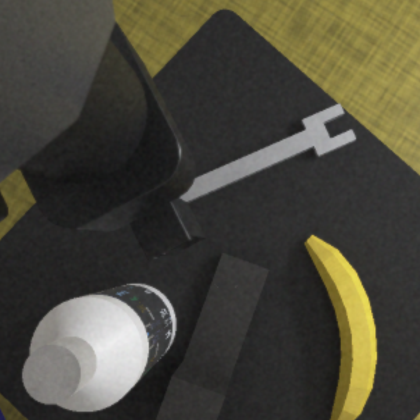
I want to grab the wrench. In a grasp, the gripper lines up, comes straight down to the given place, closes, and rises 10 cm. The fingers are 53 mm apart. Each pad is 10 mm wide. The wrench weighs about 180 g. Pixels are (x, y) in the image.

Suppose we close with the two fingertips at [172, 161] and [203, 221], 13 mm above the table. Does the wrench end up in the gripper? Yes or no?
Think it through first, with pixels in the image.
Way in: clear.
Between the pads: nothing. They close 5 mm short of it.
Answer: No
